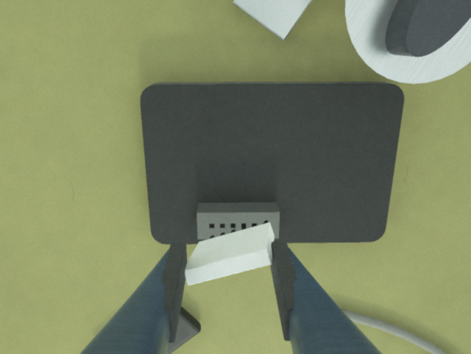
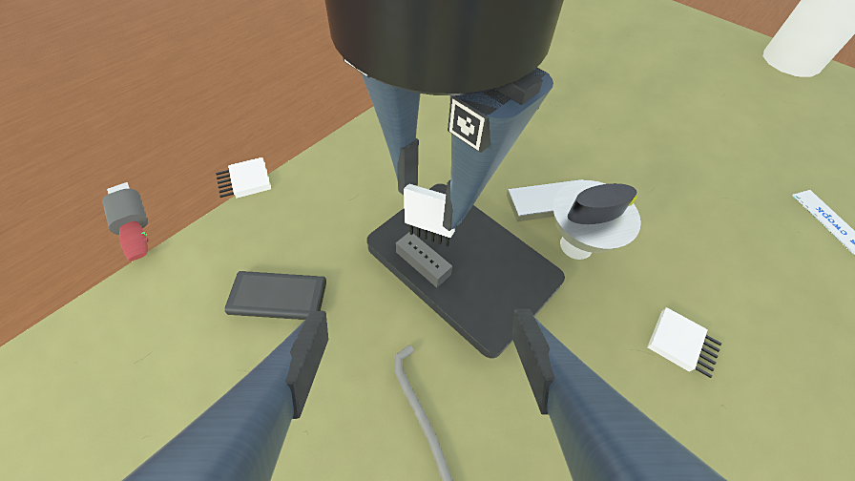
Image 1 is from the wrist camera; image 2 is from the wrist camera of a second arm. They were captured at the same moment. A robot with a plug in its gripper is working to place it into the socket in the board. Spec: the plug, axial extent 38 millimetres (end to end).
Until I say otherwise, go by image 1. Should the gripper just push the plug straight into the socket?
Not yet. Tilt the plug's rear end 8.2 degrees to the right and 7.4 degrees away from the viewer, pivoting on its leading end. Roll it 19.1 degrees clockwise, as seen from its rear end. Shift the plug 4.5 mm away from the viewer. Then push it straight in.

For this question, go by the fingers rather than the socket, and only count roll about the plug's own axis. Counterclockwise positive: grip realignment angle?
-18.5°

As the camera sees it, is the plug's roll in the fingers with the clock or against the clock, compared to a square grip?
against the clock
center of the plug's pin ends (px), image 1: [239, 229]
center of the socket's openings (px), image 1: [238, 225]
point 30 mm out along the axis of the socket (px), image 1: [240, 259]
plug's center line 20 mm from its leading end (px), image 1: [233, 247]
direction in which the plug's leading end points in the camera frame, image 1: [0.13, -0.22, 0.97]
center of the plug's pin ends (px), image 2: [429, 239]
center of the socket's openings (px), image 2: [423, 254]
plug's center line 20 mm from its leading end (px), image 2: [429, 216]
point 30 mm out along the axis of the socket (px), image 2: [425, 227]
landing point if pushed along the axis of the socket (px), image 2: [428, 250]
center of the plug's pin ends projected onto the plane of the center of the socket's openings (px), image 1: [238, 217]

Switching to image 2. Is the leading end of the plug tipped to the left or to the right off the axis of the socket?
right

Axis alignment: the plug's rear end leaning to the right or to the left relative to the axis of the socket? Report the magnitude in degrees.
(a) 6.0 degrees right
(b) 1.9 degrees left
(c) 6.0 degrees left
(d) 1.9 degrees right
b
